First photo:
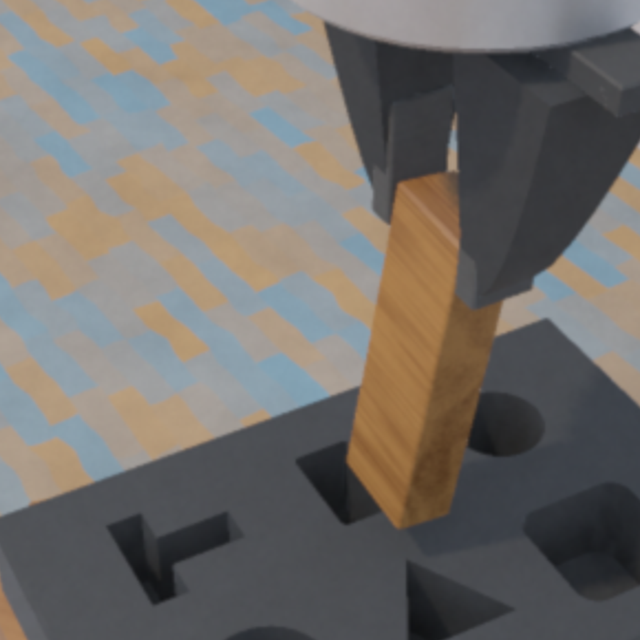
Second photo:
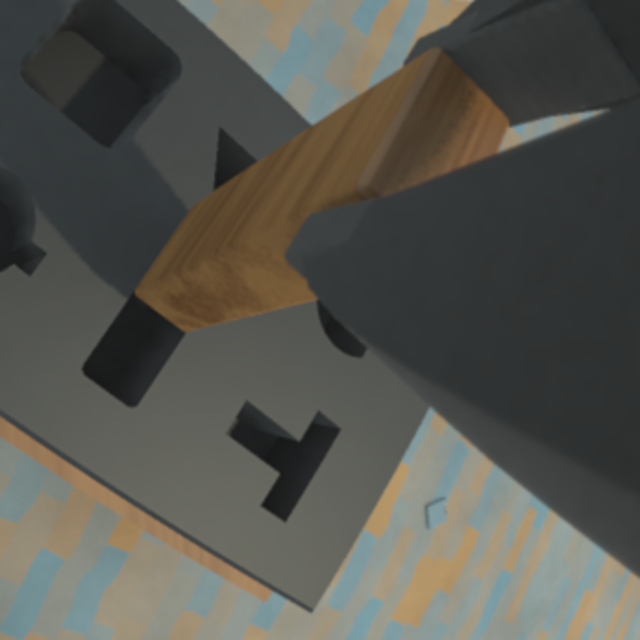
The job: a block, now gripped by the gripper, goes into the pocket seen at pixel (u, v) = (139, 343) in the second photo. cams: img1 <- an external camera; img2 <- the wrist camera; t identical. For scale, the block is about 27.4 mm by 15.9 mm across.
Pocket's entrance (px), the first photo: (345, 481)
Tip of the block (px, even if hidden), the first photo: (396, 488)
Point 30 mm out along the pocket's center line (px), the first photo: (347, 401)
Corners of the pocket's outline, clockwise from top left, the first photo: (292, 459), (347, 439), (400, 504), (343, 527)
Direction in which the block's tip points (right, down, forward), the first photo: [-0.07, 0.72, 0.69]
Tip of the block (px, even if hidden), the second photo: (189, 267)
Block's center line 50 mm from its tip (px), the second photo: (295, 217)
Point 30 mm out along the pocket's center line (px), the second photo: (190, 346)
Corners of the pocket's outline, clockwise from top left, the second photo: (145, 274), (197, 316), (134, 411), (78, 371)
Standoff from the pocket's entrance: 0.0127 m
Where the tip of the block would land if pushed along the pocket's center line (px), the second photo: (169, 271)
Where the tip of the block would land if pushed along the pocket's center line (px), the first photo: (394, 521)
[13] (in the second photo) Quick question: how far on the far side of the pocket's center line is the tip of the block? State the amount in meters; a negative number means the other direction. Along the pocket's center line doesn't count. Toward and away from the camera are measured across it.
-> 0.0091
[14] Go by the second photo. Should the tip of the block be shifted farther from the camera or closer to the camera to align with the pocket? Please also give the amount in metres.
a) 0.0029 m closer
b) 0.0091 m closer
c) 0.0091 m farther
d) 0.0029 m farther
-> b
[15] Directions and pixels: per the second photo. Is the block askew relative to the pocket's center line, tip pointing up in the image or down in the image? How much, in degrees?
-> Down, 6°
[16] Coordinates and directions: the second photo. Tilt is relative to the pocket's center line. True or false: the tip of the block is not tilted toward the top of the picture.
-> True
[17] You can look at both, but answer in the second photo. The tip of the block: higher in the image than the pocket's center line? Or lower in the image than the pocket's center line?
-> Higher
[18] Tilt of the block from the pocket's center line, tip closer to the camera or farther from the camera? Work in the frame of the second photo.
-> Farther
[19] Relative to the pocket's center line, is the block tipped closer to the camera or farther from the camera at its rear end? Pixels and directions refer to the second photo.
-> Closer
